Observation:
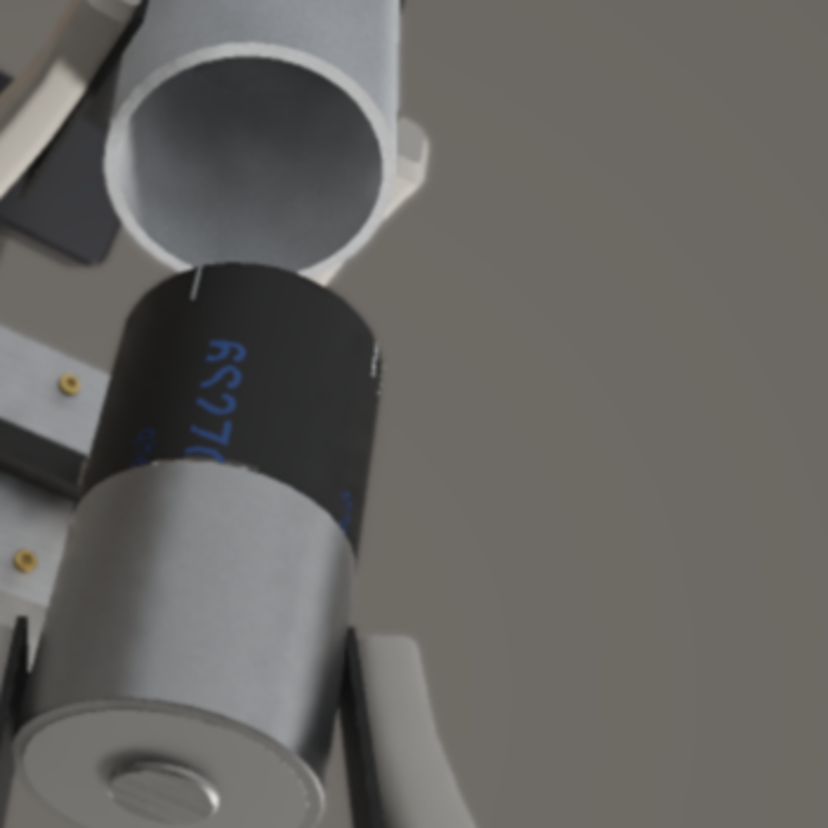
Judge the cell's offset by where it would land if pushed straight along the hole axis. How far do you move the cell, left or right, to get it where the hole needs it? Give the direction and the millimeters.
2.4 mm left
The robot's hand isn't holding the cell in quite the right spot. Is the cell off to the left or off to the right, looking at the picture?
It's off to the right.
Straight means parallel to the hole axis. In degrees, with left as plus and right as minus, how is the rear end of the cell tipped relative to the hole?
+5°
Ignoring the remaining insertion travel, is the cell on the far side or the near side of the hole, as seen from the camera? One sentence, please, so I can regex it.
It is on the far side.
